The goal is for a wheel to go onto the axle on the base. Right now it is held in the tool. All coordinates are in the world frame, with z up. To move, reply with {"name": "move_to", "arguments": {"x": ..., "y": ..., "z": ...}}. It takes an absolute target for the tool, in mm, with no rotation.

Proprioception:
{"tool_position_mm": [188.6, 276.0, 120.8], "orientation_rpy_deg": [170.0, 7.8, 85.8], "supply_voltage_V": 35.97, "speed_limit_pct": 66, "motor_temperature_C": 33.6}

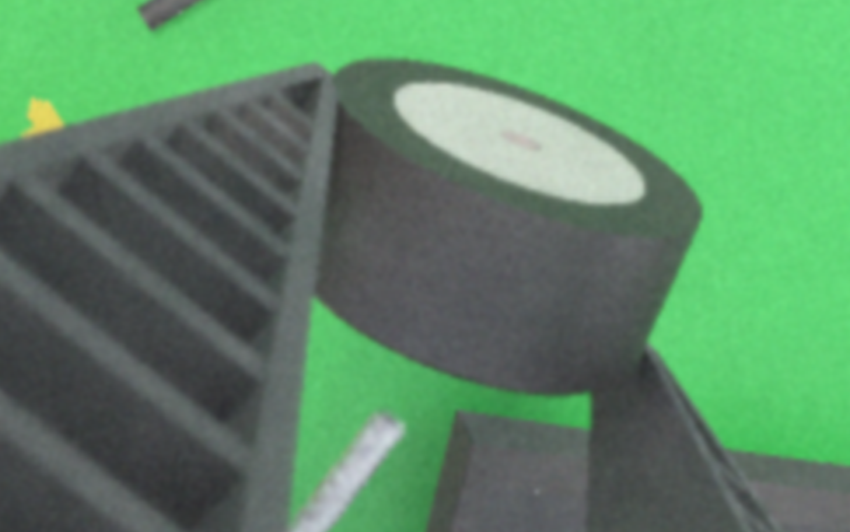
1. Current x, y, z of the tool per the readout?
[188.6, 276.0, 120.8]

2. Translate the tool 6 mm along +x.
{"name": "move_to", "arguments": {"x": 194.6, "y": 276.0, "z": 120.8}}
